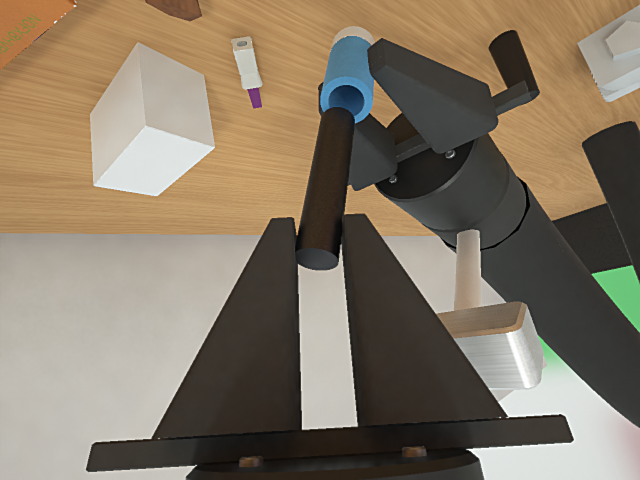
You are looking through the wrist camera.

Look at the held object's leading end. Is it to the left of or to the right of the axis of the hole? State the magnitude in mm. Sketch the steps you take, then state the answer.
Tip at (337, 121), hole at (346, 102)
Gap along the axis ≈ 6.0 mm
Pushed straight in, it lands at (339, 113)
Its miss has a component of 5.5 px to the left
Scale that way ≈ 2.39 px/mm
Offset = 5.5 / 2.39 = 2.3 mm
=> 2.3 mm left

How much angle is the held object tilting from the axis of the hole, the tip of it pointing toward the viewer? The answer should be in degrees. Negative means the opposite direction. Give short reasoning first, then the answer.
If it were straight, the held object would be seen about 36° from end-on
It's seen about 39° from end-on
Its rear end leans 39 - 36 = 3° away from the viewer, so its tip points toward the viewer
=> 3

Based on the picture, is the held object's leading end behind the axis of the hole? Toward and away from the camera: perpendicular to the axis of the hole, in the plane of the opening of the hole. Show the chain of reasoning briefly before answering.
Tip at (337, 121), hole at (346, 102)
Gap along the axis ≈ 6.0 mm
Pushed straight in, it lands at (339, 113)
Its miss has a component of 12.0 px away from the viewer
Scale that way ≈ 2.13 px/mm
Offset = 12.0 / 2.13 = 5.6 mm
=> Yes

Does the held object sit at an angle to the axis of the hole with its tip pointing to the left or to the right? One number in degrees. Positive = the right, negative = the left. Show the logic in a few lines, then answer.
Tip at (337, 121)
50 mm back along its center line: (322, 219)
If it were straight, that would be at (323, 215)
The difference has a component of 0.9 px to the left
At about 2.98 px/mm, that's 0.9 / 2.98 = 0.3 mm
Its rear end leans asin(0.3 / 50) = 0° that way
=> 0
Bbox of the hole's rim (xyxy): [328, 85, 364, 117]
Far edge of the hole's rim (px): (343, 117)
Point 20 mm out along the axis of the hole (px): (342, 133)
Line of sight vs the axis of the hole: 33°
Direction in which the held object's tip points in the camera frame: [0.13, -0.84, 0.52]
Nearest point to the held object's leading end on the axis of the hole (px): (345, 110)
